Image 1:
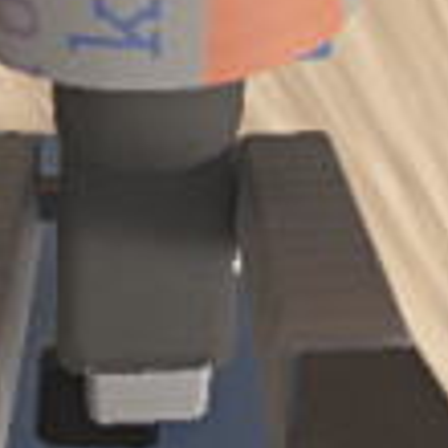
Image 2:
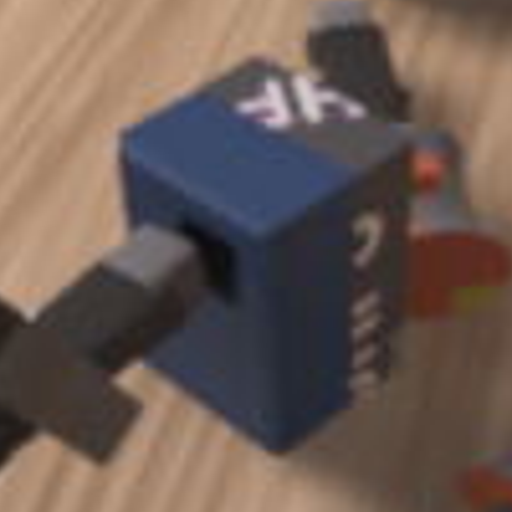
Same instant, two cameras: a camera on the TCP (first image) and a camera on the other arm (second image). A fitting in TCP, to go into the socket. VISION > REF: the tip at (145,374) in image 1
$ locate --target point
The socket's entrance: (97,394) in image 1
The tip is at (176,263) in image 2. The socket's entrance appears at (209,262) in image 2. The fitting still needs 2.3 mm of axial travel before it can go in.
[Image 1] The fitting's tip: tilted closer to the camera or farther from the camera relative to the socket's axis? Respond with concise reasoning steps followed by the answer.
Tip at (145,374)
30 mm back along its center line: (147,188)
If it were straight, that would be at (181,205)
The difference has a component of 12.9 px farther from the camera
At about 10.3 px/mm, that's 12.9 / 10.3 = 1.3 mm
Its tail end leans asin(1.3 / 30) = 2° that way, so its tip points closer to the camera
So: closer
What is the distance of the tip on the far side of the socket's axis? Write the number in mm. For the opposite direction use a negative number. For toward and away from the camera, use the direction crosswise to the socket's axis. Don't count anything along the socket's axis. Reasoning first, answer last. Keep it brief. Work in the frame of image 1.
Image 1: tip at (145,374), socket at (97,394)
Image 2: tip at (176,263), socket at (209,262)
Let g be the gap along the axis, d the offset away from image 1's camera, and s the offset to the right in image 1
s ≈ 4.2 mm
In image 1 it looks 2.7 mm out along the axis: 0.43 g + 0.9 d - 0.04 s = 2.7
In image 2 it looks 4.0 mm out along the axis: 0.86 g + 0.42 d + 0.28 s = 4.0
Solving: g = 2.3 mm, d = 2.1 mm
So: +2.1
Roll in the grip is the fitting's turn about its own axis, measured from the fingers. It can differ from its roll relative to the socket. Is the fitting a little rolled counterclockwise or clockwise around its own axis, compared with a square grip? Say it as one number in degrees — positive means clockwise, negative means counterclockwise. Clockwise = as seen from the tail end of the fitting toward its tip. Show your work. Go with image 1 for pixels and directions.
Across its tip, its midline runs from (90,376) to (199,371)
Square in the fingers, that would run from (90,373) to (199,373)
So it's rolled about 3° counterclockwise
So: -3
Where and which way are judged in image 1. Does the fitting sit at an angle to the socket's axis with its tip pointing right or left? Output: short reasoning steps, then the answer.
Tip at (145,374)
30 mm back along its center line: (147,188)
If it were straight, that would be at (181,205)
The difference has a component of 36.9 px left
At about 12.81 px/mm, that's 36.9 / 12.81 = 2.9 mm
Its tail end leans asin(2.9 / 30) = 6° that way, so its tip points right
So: right
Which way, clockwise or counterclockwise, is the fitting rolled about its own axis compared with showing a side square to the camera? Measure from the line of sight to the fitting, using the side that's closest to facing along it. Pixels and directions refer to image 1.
counterclockwise
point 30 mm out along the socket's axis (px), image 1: (122,233)
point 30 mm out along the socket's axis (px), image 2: (43,367)
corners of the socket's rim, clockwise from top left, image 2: (178,212), (235,248), (238,310), (184,274)
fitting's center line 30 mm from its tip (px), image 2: (26,385)
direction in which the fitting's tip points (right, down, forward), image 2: [0.63, -0.60, 0.50]
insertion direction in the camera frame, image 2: [0.69, -0.52, 0.50]
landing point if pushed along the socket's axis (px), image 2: (188,255)
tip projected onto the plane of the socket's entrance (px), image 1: (142,384)
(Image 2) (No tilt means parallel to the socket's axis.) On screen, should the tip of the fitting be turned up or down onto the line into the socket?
down
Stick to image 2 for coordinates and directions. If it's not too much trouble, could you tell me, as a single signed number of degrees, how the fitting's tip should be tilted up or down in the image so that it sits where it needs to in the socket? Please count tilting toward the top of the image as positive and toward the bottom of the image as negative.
-6°
